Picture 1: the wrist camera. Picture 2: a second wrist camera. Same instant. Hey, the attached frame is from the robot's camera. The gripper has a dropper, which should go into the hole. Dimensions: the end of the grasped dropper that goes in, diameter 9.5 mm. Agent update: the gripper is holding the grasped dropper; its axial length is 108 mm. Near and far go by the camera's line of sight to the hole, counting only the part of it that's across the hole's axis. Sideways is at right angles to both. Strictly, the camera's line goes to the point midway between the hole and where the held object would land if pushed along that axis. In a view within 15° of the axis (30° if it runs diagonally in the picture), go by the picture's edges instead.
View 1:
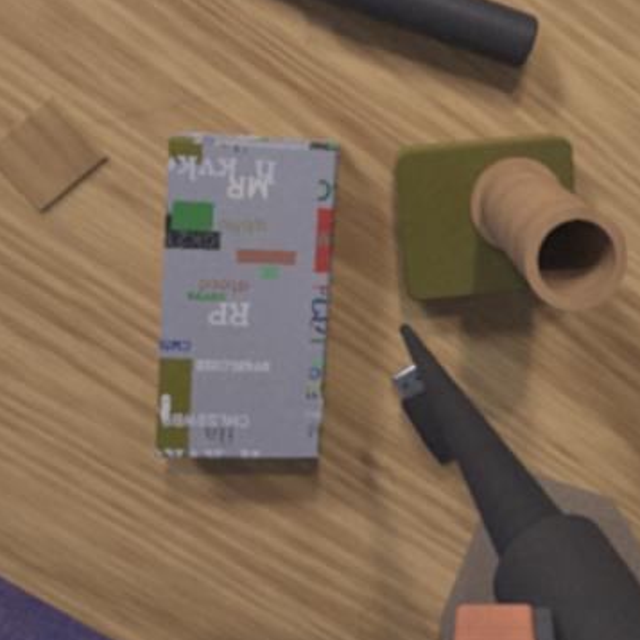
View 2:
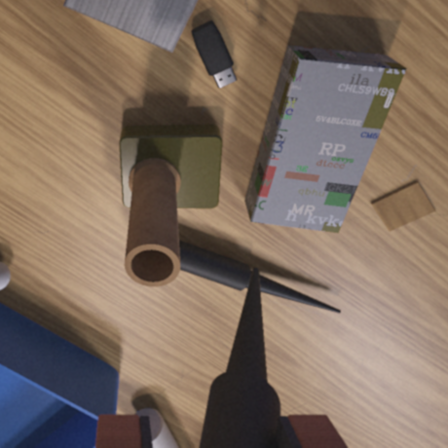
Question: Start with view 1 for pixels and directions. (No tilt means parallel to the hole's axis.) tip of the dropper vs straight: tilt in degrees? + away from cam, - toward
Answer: -17°
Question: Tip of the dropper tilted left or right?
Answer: Left
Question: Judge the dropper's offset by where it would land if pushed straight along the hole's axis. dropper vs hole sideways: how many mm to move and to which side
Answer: 31.7 mm, right
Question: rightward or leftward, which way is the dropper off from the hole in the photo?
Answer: leftward
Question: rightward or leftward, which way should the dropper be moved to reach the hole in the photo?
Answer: rightward
